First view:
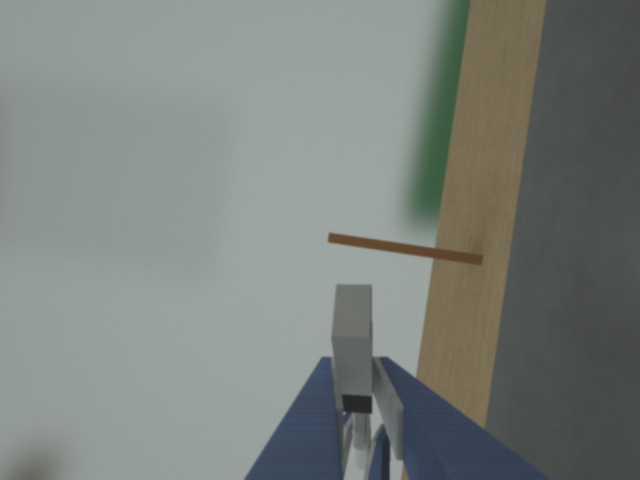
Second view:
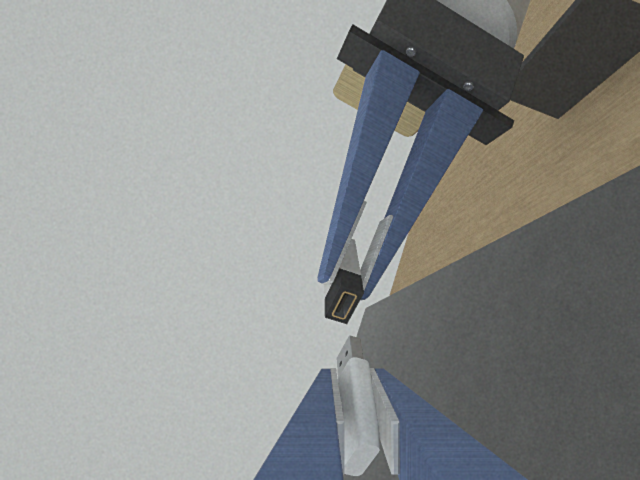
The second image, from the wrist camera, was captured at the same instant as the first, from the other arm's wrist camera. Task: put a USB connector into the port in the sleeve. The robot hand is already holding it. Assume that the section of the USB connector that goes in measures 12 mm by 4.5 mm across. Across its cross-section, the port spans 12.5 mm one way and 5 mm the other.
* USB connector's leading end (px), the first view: (360, 416)
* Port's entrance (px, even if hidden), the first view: (357, 387)
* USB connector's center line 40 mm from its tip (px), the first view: (363, 452)
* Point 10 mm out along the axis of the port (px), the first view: (358, 400)
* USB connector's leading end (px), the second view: (348, 348)
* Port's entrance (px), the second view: (344, 305)
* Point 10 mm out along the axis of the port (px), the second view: (345, 321)
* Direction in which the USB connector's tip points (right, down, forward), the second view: [-0.01, -0.48, 0.88]
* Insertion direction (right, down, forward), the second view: [0.00, -0.48, 0.88]
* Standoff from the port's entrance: 24.4 mm
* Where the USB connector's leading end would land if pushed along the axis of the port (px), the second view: (344, 305)
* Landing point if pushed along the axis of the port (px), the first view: (358, 387)
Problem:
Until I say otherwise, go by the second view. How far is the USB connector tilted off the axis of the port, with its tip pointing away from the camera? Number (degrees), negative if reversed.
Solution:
0
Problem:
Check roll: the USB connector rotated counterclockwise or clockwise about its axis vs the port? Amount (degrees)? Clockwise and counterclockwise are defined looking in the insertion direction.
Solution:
0°
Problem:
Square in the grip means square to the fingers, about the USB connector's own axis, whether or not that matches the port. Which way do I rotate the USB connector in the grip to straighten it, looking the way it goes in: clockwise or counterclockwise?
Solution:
counterclockwise
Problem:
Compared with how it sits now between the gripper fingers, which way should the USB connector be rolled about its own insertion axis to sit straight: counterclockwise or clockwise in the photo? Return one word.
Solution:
counterclockwise
